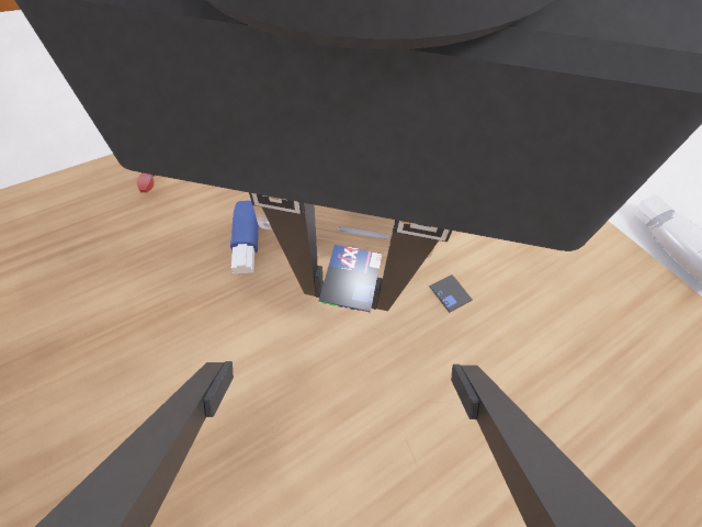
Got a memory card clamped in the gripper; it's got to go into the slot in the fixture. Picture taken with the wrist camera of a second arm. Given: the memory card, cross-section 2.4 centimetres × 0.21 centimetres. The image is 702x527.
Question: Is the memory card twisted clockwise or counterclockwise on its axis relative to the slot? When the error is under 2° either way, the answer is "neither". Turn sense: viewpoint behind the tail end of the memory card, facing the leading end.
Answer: neither
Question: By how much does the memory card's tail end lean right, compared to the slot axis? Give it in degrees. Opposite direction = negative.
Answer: -1
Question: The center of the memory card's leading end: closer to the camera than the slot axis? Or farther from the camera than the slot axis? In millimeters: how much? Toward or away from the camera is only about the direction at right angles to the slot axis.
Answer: closer, 1.2 mm
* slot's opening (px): (362, 232)
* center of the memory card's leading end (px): (358, 249)
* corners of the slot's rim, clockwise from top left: (339, 226), (387, 235), (386, 239), (339, 230)
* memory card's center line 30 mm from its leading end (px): (345, 303)
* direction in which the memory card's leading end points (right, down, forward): [0.21, -0.83, 0.52]
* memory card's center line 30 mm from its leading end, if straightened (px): (346, 302)
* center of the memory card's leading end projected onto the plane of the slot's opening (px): (362, 231)
